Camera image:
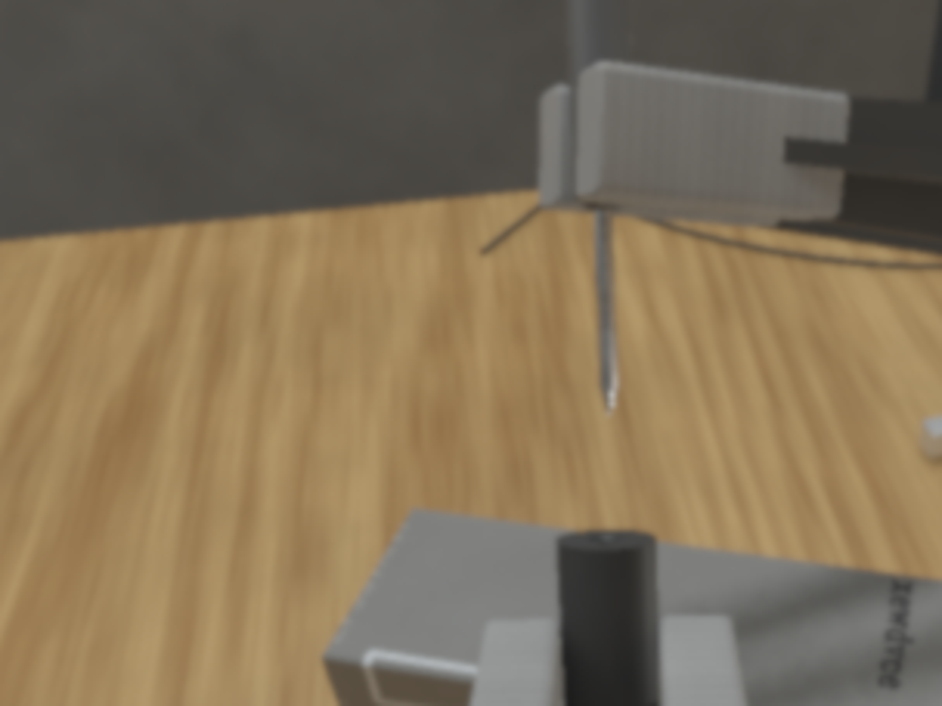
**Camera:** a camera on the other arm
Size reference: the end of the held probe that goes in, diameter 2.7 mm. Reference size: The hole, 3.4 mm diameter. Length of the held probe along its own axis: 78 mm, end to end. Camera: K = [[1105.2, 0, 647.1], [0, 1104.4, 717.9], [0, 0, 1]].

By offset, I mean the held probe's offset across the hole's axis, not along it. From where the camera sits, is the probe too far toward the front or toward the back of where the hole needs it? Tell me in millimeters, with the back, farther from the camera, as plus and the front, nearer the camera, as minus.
+35 mm

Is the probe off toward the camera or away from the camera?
away from the camera

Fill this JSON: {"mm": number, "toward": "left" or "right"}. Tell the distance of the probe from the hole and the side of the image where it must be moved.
{"mm": 1, "toward": "left"}
